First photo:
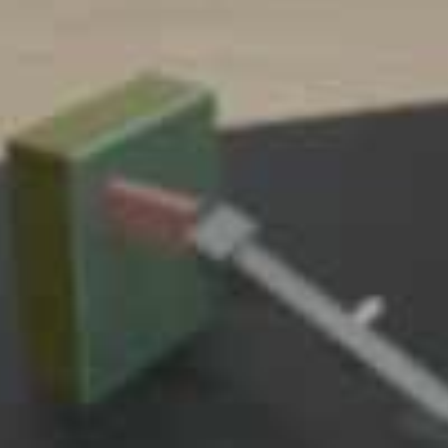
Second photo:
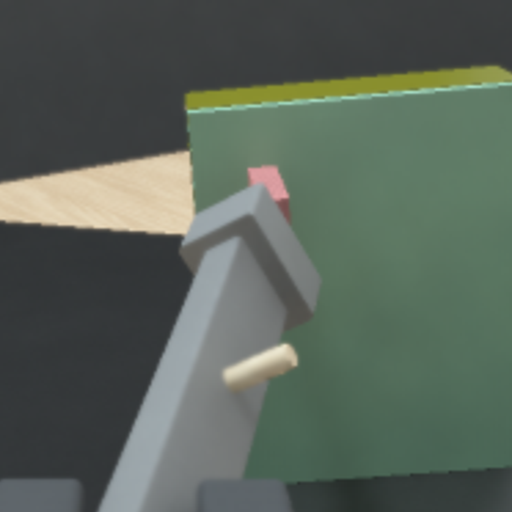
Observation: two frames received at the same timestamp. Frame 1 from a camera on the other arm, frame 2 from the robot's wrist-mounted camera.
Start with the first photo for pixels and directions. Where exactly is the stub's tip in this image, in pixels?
(197, 229)
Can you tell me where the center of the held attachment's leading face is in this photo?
(213, 243)
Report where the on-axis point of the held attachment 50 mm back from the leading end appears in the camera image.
(392, 378)
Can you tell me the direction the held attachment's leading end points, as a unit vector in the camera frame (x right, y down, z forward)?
[-0.68, -0.56, 0.47]
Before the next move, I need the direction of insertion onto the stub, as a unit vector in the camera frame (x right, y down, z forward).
[-0.84, -0.33, 0.44]
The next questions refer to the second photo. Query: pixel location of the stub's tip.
(275, 234)
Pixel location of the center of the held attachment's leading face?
(258, 249)
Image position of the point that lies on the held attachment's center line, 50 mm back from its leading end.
(186, 459)
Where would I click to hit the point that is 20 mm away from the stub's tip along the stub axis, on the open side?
(287, 273)
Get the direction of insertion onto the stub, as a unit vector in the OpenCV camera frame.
[0.02, -0.38, 0.93]
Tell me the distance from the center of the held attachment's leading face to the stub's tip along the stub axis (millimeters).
5.9 mm
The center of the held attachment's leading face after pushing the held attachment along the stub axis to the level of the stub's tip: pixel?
(255, 238)
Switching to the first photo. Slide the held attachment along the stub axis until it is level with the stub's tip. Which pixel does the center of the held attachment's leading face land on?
(189, 235)
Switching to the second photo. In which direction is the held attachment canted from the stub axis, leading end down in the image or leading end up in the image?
up
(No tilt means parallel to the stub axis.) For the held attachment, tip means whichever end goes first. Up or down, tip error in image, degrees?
Up 11°
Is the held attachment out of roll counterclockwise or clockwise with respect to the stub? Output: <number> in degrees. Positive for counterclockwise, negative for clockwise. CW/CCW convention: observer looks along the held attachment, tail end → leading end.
+27
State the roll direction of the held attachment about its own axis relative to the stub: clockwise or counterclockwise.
counterclockwise
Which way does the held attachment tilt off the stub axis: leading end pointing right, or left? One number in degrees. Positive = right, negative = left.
+12
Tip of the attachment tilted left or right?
Right
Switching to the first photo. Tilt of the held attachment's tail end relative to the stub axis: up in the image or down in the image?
down
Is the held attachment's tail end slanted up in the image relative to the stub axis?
no
